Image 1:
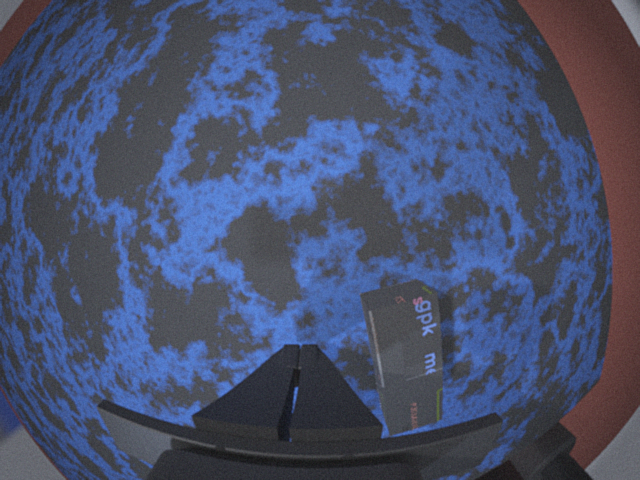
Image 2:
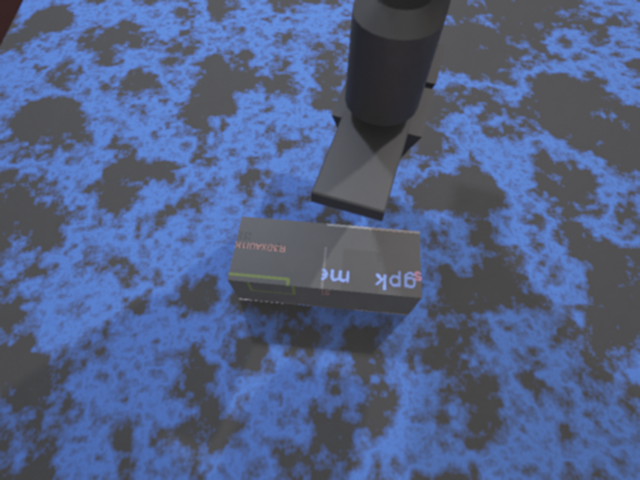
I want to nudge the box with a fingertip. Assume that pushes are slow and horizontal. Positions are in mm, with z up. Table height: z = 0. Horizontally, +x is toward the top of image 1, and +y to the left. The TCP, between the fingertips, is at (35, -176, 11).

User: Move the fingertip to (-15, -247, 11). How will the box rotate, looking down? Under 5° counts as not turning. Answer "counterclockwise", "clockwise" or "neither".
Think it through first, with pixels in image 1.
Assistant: The push goes from (301, 353) to (415, 412).
In image 1, it goes mostly right.
The center of mass is at (405, 363).
The push's line passes below the center of mass.
Pushing right, below the center of mass, turns it counterclockwise.
Answer: counterclockwise

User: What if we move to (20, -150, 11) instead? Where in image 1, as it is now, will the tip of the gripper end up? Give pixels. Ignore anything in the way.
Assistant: (256, 374)

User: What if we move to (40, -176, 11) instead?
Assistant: (300, 345)

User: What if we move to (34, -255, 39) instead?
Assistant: (465, 372)
